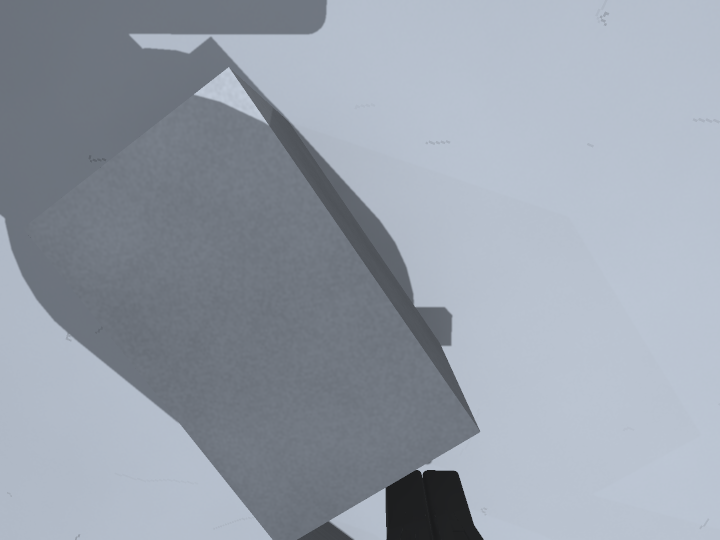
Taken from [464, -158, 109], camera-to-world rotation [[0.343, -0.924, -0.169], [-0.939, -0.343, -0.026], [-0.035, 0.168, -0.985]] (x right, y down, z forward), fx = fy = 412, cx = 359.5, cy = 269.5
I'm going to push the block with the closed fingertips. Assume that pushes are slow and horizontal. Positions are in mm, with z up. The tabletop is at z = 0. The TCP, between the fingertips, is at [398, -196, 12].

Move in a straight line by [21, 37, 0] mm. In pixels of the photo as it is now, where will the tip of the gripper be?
[315, 370]

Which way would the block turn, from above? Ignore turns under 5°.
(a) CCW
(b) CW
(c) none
b
